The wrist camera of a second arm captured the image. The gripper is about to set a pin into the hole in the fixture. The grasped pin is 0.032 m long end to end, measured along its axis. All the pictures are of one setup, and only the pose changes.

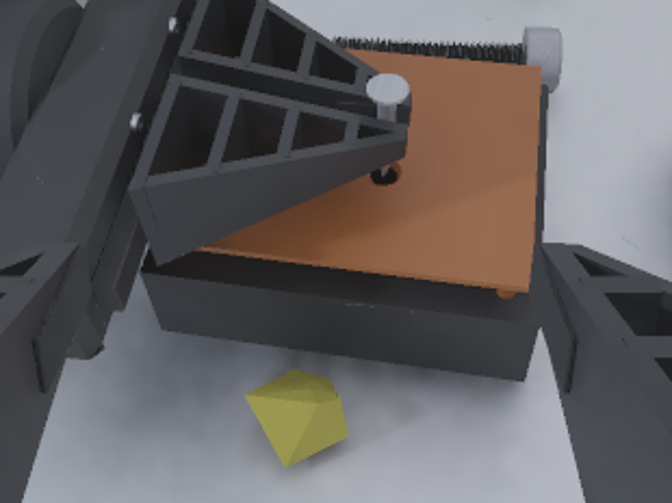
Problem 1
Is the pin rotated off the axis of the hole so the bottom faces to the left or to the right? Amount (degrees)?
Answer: Left, 2°
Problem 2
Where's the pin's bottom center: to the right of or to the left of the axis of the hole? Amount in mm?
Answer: Left, 0.1 mm
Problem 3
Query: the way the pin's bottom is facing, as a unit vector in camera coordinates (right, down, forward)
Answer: [0.01, 0.67, 0.74]

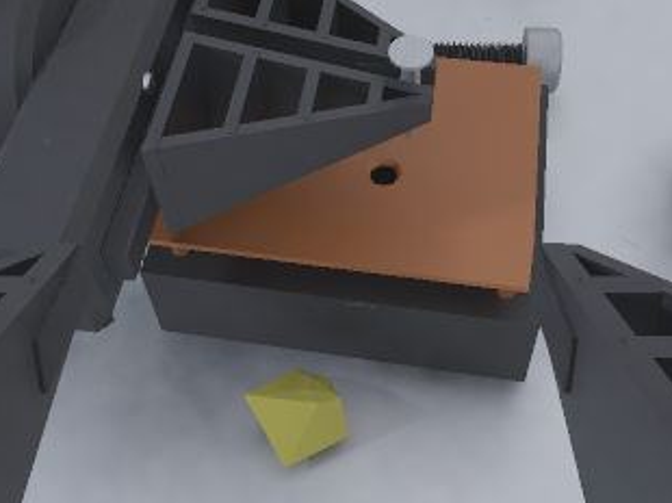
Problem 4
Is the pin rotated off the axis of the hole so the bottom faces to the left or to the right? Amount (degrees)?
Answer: 0°
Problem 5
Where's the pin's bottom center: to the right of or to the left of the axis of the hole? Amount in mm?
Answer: Right, 6.5 mm
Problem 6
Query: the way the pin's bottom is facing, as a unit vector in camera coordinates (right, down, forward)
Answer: [0.05, 0.61, 0.79]

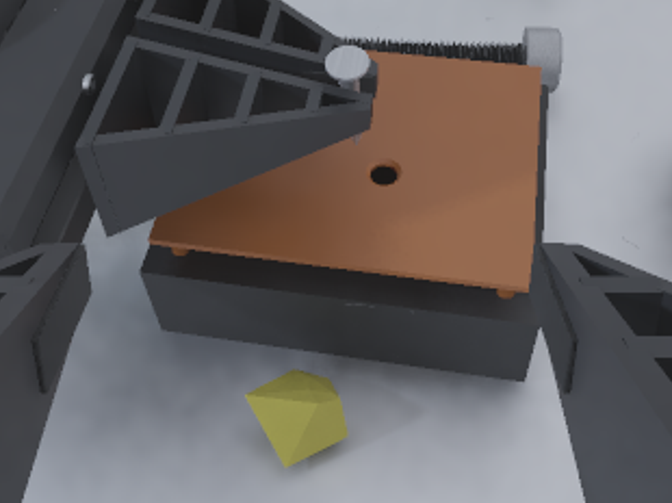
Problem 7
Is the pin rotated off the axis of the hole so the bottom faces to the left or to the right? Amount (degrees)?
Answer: Right, 3°
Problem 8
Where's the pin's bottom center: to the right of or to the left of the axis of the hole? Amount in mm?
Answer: Left, 7.2 mm
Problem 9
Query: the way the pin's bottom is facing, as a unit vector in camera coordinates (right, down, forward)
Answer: [0.09, 0.58, 0.81]

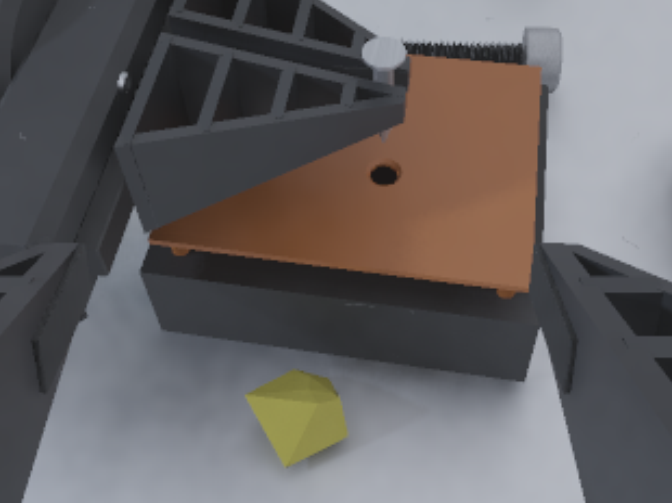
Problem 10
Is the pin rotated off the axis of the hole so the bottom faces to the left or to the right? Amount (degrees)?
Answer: 0°
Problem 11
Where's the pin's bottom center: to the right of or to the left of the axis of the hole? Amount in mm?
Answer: 0.0 mm
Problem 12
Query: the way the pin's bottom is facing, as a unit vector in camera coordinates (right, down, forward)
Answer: [0.04, 0.64, 0.77]

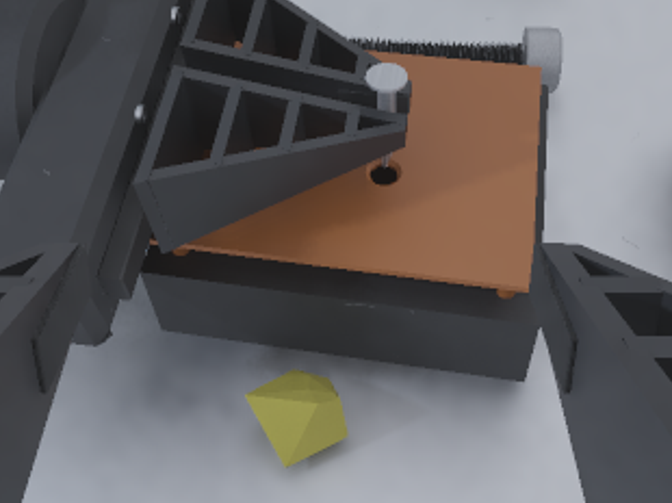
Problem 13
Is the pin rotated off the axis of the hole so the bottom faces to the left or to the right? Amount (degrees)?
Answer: Left, 1°
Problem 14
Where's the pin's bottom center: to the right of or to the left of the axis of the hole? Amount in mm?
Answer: Right, 0.3 mm
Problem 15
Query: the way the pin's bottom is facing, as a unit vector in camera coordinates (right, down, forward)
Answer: [0.03, 0.70, 0.71]

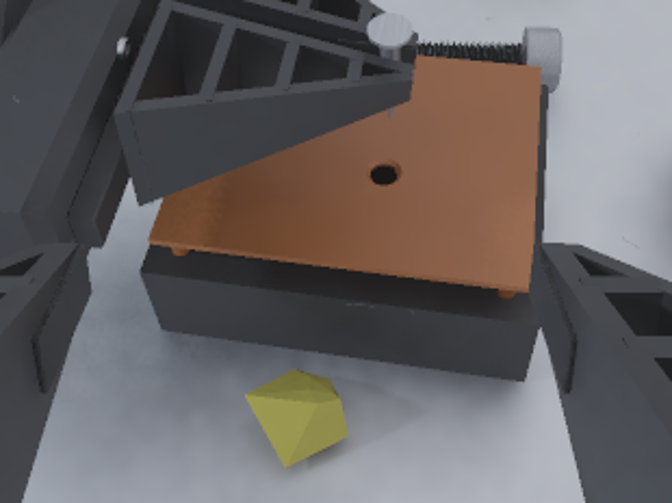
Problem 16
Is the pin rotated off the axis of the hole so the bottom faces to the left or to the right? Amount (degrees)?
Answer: 0°
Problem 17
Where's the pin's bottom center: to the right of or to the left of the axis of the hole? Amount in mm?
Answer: Right, 1.6 mm
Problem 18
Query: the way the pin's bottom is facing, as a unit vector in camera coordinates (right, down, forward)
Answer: [0.05, 0.60, 0.80]

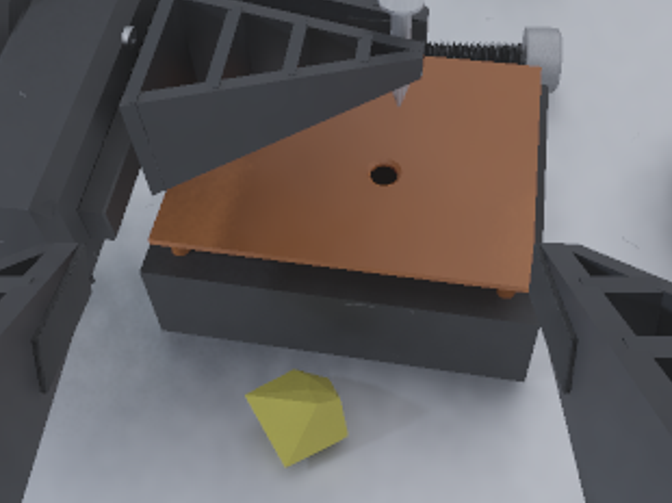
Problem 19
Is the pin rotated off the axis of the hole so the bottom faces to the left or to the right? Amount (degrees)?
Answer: 0°
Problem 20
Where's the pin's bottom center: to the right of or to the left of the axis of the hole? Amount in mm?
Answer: Right, 3.7 mm
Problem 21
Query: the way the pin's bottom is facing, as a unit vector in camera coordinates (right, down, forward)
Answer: [0.03, 0.71, 0.70]

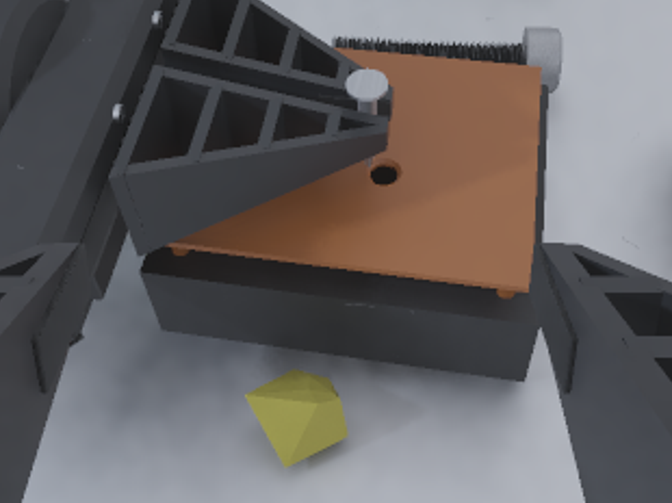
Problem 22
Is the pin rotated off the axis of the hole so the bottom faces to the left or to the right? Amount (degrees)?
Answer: 0°
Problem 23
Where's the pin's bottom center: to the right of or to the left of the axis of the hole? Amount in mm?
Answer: Left, 4.2 mm
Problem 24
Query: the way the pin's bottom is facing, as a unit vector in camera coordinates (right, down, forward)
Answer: [0.04, 0.64, 0.77]
